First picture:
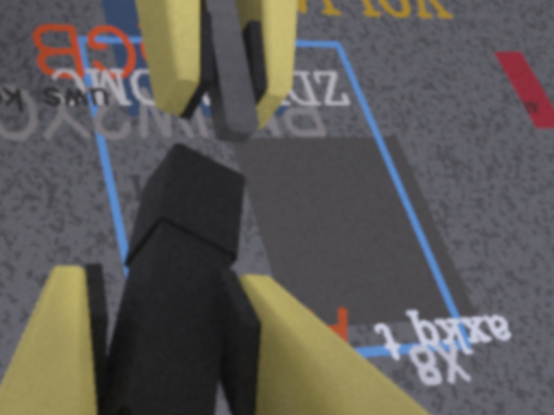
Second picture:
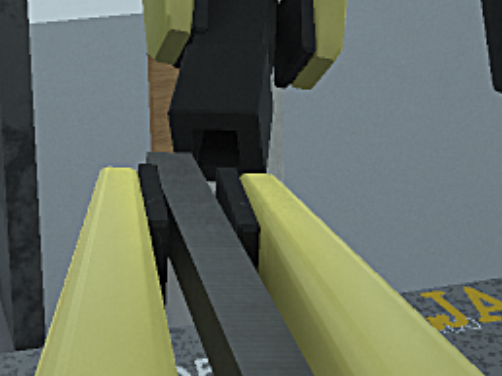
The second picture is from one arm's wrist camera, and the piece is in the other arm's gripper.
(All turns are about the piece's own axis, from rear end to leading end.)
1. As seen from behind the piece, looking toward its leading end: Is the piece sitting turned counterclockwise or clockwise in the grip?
Clockwise
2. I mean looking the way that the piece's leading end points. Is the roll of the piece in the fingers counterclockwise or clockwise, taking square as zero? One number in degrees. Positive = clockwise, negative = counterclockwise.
+22
